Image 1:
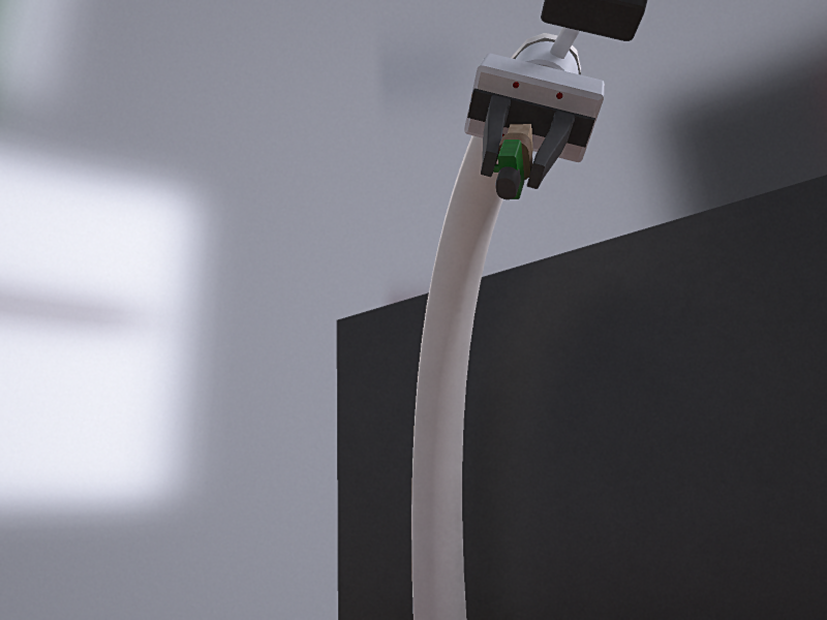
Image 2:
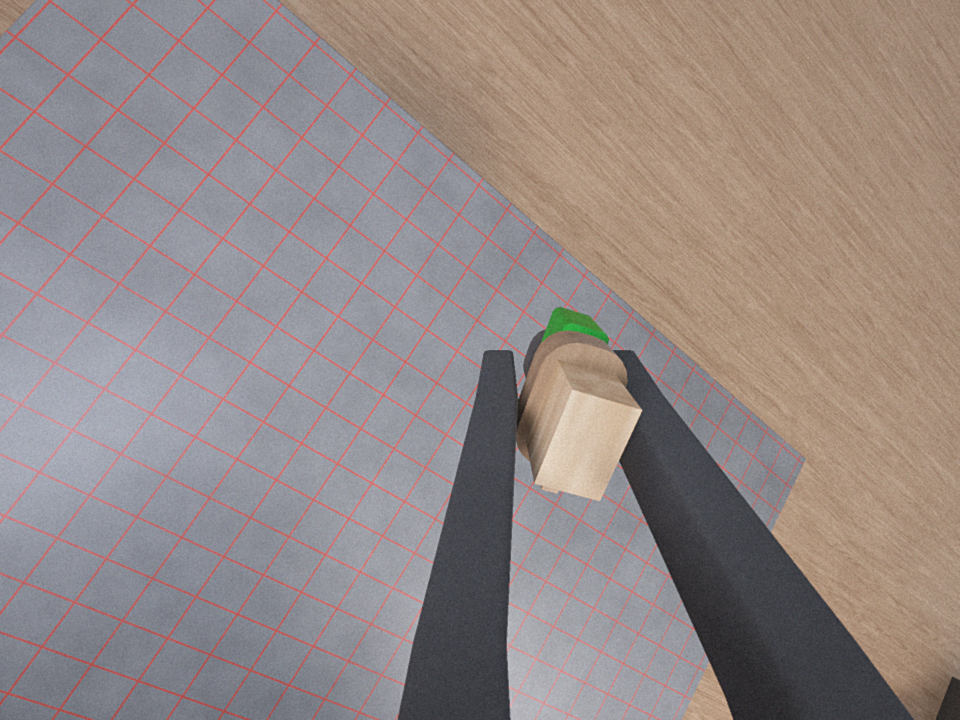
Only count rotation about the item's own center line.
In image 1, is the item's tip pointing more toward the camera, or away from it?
Toward
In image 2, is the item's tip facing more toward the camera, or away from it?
Away
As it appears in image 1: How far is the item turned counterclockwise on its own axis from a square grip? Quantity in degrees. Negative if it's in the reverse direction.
17
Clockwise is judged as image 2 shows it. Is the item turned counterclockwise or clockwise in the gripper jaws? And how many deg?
17° clockwise
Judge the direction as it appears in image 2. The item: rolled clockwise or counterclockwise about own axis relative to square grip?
Clockwise
